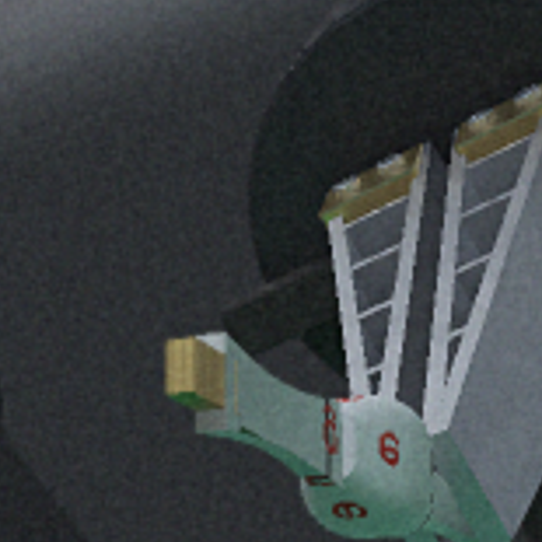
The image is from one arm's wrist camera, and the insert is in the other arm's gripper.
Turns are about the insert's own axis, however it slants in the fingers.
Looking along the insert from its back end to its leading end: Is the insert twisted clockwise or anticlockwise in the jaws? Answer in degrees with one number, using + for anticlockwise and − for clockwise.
18.5
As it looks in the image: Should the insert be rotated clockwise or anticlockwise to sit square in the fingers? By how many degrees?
anticlockwise, 18.5°
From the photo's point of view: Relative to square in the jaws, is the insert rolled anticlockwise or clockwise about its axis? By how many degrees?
clockwise, 18.5°
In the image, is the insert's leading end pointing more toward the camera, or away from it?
toward
